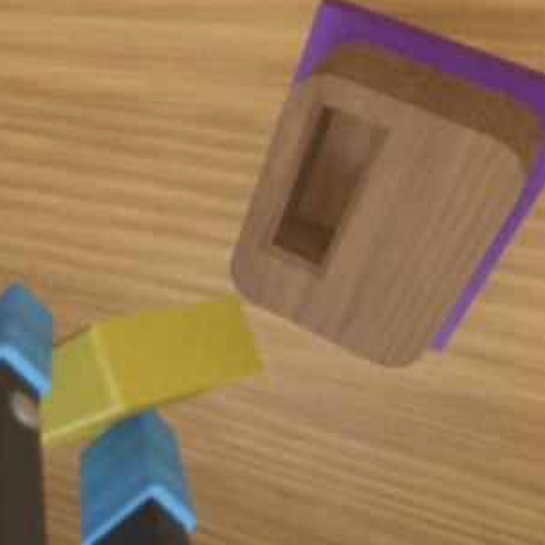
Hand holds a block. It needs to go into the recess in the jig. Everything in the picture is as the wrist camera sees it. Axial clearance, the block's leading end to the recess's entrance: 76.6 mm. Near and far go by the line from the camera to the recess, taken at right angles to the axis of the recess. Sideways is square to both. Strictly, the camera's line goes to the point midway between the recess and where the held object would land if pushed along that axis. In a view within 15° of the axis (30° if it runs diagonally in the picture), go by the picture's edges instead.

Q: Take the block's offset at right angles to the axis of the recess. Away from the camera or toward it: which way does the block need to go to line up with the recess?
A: away
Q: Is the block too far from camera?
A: No
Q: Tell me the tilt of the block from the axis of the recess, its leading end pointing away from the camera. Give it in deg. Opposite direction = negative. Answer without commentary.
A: 11
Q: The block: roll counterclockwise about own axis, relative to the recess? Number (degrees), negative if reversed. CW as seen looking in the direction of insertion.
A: -34
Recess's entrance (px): (318, 194)
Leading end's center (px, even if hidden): (170, 367)
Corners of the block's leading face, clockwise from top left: (94, 368), (238, 301), (262, 365), (112, 423)
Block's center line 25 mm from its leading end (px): (58, 395)
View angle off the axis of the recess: 35 degrees
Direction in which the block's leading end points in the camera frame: [0.76, -0.14, 0.63]
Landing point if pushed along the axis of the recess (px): (328, 165)
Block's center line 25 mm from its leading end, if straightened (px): (94, 463)
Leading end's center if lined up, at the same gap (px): (163, 398)
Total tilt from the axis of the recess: 27 degrees
